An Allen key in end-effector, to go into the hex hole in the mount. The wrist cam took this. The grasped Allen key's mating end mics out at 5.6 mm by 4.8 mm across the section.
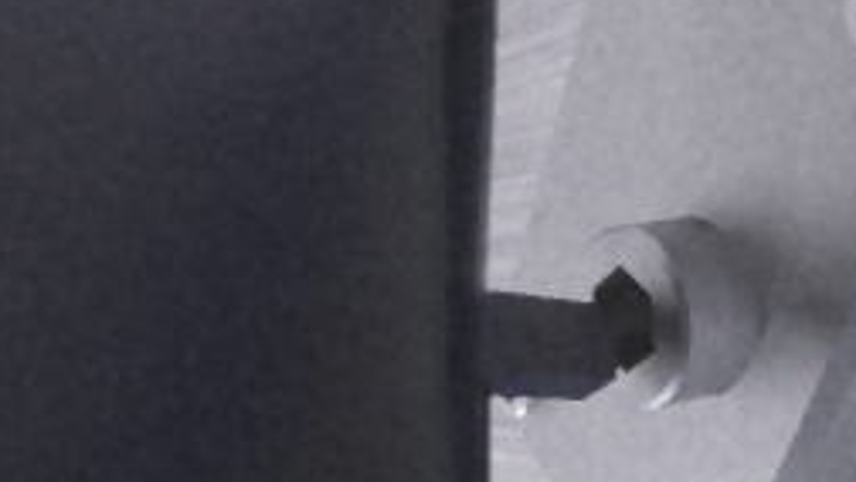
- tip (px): (591, 351)
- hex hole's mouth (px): (623, 319)
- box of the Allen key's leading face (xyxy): [560, 306, 624, 398]
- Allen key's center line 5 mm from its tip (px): (527, 346)
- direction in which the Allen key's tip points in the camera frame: [0.73, 0.07, 0.68]
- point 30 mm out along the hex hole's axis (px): (103, 411)
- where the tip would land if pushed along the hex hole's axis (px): (619, 346)
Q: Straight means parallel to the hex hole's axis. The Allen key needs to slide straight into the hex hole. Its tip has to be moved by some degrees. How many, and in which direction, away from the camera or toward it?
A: 11 degrees, toward the camera.
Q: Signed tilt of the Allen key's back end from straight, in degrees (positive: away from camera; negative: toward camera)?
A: -11°
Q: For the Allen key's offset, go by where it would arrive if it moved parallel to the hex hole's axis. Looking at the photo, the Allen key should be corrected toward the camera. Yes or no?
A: Yes
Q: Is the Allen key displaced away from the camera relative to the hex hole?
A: Yes
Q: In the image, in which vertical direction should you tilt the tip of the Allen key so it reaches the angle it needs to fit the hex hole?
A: Up
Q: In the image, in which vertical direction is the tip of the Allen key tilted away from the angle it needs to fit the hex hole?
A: Down
